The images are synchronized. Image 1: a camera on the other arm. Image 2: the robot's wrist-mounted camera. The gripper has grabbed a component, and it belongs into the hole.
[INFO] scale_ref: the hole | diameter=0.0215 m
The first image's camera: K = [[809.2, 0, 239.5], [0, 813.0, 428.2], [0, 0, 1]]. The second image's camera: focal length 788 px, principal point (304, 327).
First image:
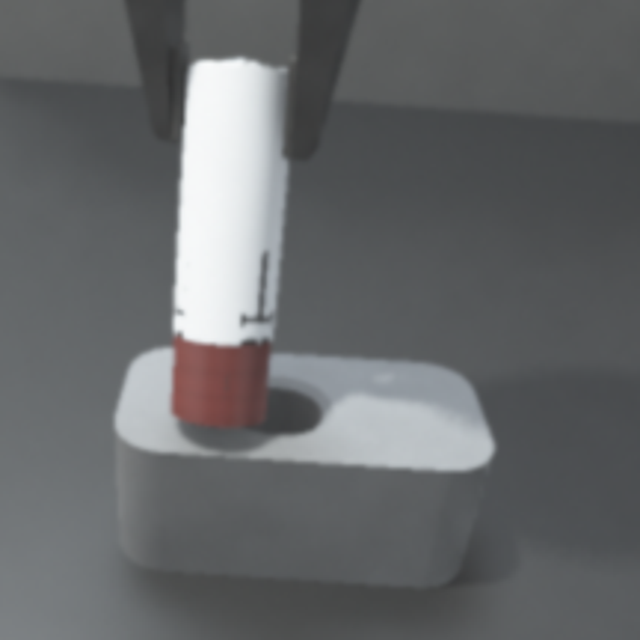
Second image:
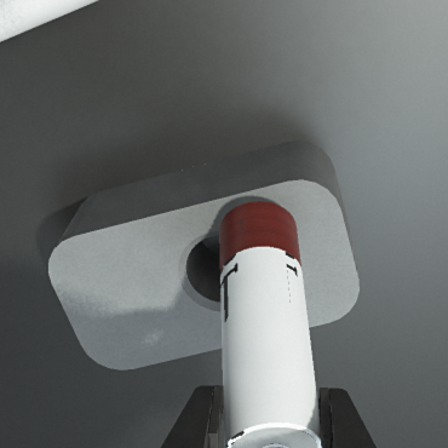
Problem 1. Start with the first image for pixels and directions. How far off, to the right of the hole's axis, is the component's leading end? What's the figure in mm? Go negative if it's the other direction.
-13.6
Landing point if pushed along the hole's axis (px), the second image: (258, 225)
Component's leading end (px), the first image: (217, 415)

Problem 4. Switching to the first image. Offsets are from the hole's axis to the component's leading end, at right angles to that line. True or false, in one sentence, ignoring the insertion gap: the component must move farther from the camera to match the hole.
True, it must move farther from the camera.

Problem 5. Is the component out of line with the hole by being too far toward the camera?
Yes
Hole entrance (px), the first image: (278, 404)
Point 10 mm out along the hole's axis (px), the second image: (220, 289)
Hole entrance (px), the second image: (223, 272)

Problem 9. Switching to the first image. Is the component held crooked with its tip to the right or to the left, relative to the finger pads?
Right
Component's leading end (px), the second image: (258, 230)
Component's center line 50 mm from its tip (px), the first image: (234, 177)
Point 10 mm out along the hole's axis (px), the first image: (281, 367)
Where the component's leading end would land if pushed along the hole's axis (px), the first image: (217, 428)

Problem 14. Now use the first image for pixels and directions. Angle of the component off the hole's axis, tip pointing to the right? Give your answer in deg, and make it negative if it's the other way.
-0.8
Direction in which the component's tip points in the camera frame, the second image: [-0.09, -0.76, 0.65]

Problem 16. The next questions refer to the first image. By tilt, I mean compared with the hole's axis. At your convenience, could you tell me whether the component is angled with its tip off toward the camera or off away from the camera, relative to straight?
Toward

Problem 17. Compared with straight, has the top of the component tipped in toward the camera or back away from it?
It has tipped 19.4 degrees back away from the camera.
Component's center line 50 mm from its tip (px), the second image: (268, 377)
